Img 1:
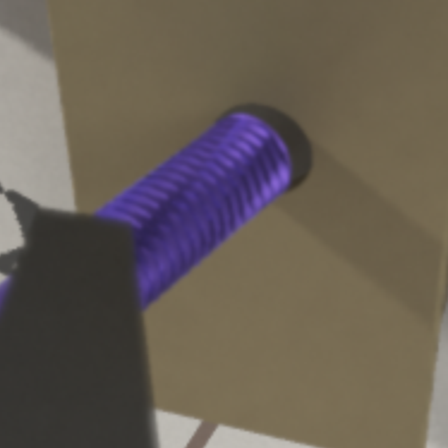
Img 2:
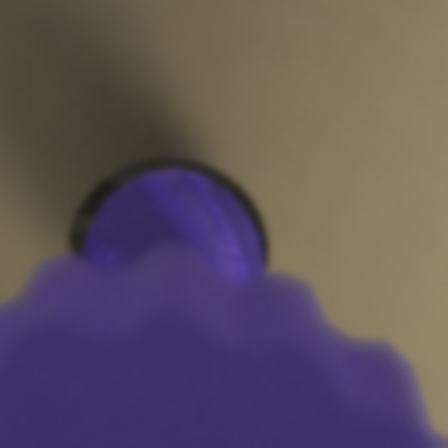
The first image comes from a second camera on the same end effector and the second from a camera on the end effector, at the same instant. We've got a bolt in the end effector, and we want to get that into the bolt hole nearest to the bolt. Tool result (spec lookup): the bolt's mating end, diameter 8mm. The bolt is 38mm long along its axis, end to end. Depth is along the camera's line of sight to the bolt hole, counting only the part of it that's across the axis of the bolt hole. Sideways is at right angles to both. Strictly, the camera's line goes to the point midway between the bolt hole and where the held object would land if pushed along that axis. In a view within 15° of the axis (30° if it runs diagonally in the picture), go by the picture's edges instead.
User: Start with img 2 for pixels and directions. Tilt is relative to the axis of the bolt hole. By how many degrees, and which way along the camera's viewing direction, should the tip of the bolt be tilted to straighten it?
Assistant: 16.2° toward the camera
